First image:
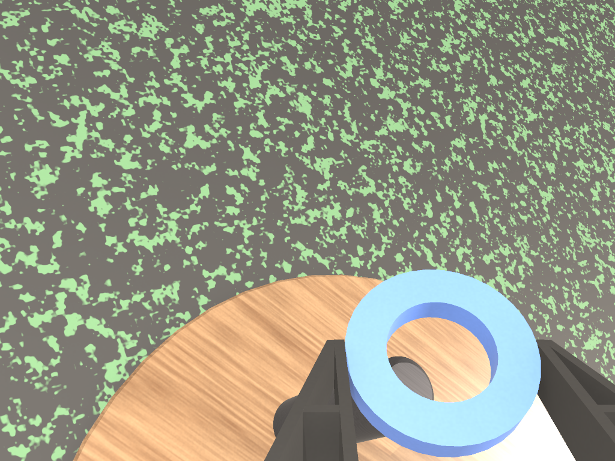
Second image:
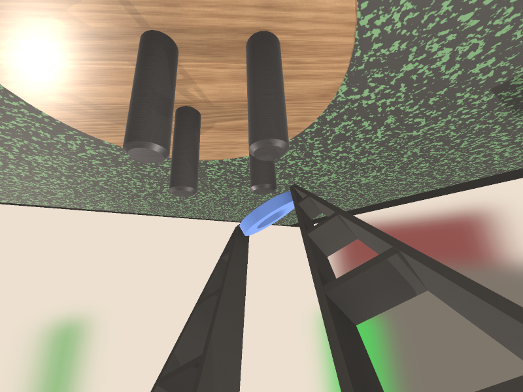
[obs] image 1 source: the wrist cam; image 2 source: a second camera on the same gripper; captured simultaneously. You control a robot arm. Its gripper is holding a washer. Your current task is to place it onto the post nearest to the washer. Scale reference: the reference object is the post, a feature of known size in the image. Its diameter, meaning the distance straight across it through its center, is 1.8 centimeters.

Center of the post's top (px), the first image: [408, 391]
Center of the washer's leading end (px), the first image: [436, 363]
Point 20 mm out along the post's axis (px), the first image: [461, 374]
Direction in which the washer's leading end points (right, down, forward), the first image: [0.00, 0.61, 0.79]
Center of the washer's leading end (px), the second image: [267, 209]
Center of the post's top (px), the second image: [263, 191]
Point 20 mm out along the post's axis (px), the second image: [265, 221]
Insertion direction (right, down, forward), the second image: [-0.04, -0.95, 0.29]
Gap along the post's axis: 1.2 cm
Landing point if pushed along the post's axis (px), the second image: [266, 193]
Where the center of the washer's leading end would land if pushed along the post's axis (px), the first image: [407, 374]

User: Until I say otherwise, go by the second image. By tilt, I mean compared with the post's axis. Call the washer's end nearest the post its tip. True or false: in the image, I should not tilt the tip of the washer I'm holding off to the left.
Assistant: True

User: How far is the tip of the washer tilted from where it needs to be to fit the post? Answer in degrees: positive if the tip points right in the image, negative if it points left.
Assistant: -29°

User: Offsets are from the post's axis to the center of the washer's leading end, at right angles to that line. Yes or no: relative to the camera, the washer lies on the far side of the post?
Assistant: Yes

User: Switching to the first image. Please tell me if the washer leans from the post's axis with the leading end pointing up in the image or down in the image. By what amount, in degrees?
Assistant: Down, 20°
